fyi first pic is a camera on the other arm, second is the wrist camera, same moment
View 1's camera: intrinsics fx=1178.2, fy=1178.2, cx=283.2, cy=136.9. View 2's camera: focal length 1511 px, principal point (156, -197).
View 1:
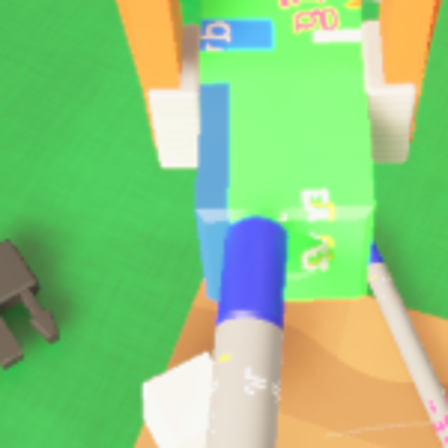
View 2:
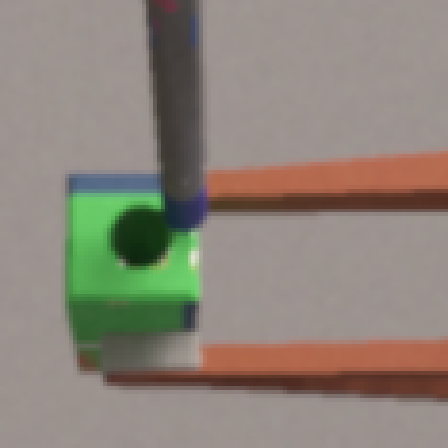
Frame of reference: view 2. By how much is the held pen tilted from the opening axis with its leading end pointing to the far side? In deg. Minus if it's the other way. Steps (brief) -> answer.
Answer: Leading end at (185, 213)
50 mm back along its center line: (176, 68)
If it were straight, that would be at (187, 92)
The difference has a component of 23.9 px to the far side
At about 6.72 px/mm, that's 23.9 / 6.72 = 3.6 mm
Its back end leans asin(3.6 / 50) = 4° that way, so its leading end points to the near side
So: -4

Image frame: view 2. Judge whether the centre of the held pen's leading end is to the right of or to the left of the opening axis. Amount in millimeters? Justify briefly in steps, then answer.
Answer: Leading end at (185, 213), opening at (139, 236)
Gap along the axis ≈ 0.4 mm
Pushed straight in, it lands at (185, 213)
Its miss has a component of 45.7 px right
Scale that way ≈ 6.02 px/mm
Offset = 45.7 / 6.02 = 7.6 mm
So: 7.6 mm right

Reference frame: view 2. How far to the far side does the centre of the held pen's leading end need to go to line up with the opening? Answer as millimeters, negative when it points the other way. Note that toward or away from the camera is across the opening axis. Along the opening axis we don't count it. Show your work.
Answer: View 2: leading end at (185, 213), opening at (139, 236)
View 1: leading end at (257, 227), opening at (288, 256)
Let g be the gap along the axis, d the offset away from view 2's camera, and s the offset to the right in view 2
s ≈ 7.6 mm
In view 2 it looks 3.2 mm out along the axis: 0.31 g + 0.95 d - 0.04 s = 3.2
In view 1 it looks -3.5 mm out along the axis: 0.86 g - 0.51 s = -3.5
Solving: g = 0.4 mm, d = 3.5 mm
So: -3.5

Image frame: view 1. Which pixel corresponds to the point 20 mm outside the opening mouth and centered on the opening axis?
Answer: (292, 407)

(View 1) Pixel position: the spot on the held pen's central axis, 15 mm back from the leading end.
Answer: (248, 343)

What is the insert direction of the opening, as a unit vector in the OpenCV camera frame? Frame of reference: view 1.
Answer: [-0.02, -0.80, 0.59]

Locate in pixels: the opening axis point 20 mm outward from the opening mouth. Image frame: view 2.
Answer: (137, 194)

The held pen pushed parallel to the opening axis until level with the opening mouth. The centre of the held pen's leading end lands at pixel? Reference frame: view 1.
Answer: (257, 224)
